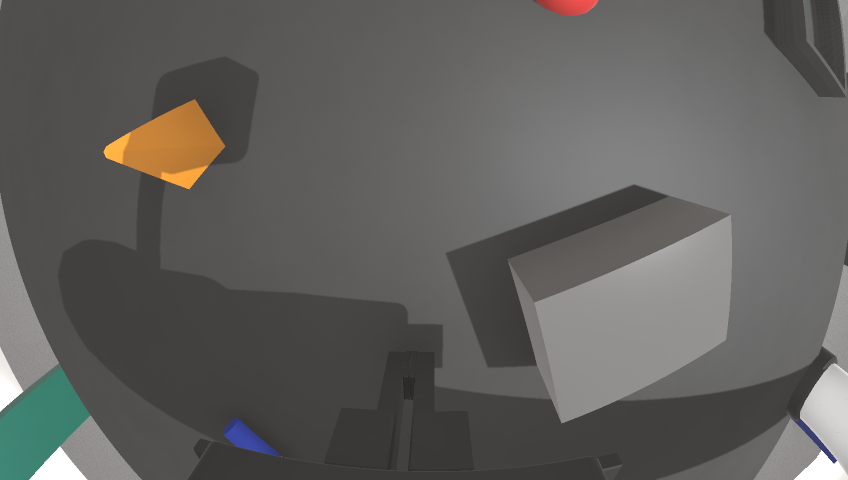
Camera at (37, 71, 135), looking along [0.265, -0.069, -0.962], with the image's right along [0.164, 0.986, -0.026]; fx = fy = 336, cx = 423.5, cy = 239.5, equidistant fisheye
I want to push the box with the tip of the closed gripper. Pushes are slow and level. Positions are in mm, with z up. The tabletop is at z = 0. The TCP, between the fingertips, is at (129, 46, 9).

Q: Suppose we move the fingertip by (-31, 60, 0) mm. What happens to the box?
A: It slides, and turns clockwise by about 20° (seen from above).

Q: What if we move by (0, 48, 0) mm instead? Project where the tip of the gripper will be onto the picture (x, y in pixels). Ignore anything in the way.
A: (516, 346)

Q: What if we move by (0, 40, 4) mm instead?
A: (500, 354)
